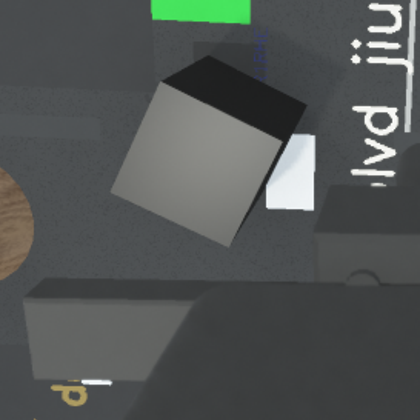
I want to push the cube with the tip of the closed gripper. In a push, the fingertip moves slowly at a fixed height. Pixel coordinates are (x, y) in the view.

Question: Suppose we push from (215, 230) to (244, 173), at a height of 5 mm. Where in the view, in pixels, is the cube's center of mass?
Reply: (217, 144)

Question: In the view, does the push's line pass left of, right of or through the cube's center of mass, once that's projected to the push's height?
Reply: Right of it

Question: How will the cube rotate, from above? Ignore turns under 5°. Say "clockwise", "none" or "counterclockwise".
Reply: counterclockwise
